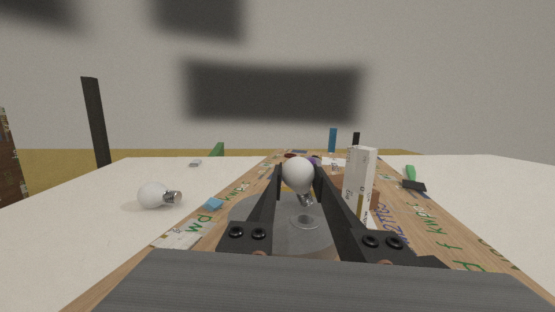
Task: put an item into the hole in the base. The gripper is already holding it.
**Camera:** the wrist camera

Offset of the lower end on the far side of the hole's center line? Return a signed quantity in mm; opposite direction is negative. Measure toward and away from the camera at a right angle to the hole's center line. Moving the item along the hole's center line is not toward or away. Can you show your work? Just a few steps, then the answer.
Lower end at [306, 202], hole at [305, 219]
Gap along the axis ≈ 10.1 mm
Pushed straight in, it lands at [305, 212]
Its miss has a component of 6.9 px to the far side
Scale that way ≈ 0.57 px/mm
Offset = 6.9 / 0.57 = 12.1 mm
So: 12.1

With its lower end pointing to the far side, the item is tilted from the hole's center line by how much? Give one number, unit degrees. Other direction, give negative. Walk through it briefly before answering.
If it were straight, the item would be seen about 64° from end-on
It's seen about 56° from end-on
Its top leans 64 - 56 = 8° to the near side, so its lower end points to the far side
So: 8

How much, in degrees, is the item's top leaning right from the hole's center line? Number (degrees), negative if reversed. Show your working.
Lower end at [306, 202]
30 mm back along its center line: [298, 174]
If it were straight, that would be at [308, 172]
The difference has a component of 10.2 px left
At about 1.13 px/mm, that's 10.2 / 1.13 = 9.0 mm
Its top leans asin(9.0 / 30) = 17° that way, so its lower end points right
So: -17
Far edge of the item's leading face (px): [306, 198]
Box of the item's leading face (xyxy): [299, 198, 313, 207]
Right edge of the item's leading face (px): [313, 201]
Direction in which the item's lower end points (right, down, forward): [0.29, 0.91, 0.31]
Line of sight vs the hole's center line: 59°
